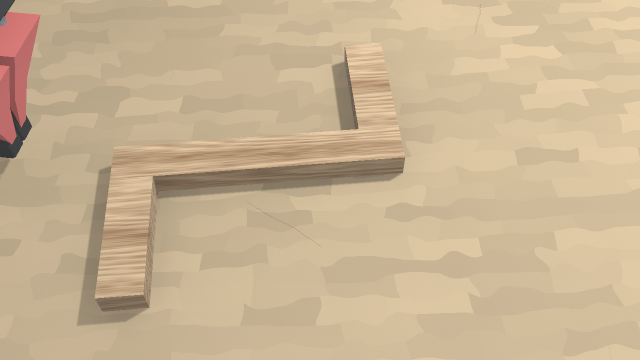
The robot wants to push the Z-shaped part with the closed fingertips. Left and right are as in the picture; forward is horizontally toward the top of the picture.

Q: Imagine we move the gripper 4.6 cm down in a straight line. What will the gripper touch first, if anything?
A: The table
